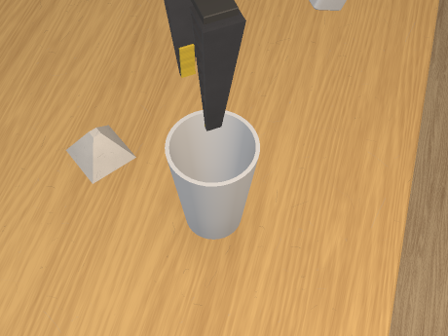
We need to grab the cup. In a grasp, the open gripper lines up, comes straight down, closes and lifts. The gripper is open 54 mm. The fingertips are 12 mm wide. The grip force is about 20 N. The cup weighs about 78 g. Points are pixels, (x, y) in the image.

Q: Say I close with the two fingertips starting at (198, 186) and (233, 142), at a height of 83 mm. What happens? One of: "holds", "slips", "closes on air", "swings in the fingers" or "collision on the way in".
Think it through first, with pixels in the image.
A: Way in: a finger hits the cup at (242, 122).
Answer: collision on the way in
